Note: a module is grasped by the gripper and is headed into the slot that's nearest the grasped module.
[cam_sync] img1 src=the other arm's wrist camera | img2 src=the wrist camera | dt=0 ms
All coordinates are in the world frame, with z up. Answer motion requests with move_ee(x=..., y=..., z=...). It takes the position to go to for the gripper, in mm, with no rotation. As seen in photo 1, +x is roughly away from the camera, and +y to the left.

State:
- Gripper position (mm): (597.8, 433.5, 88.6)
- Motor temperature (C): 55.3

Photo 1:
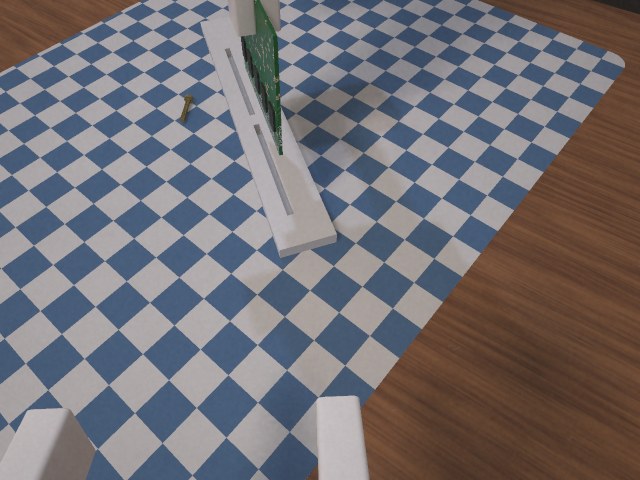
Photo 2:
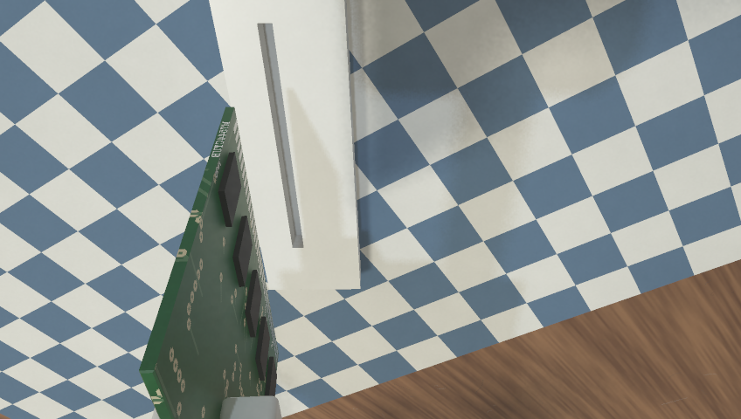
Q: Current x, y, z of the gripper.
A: (597.8, 433.5, 88.6)
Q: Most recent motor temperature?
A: 55.3 C
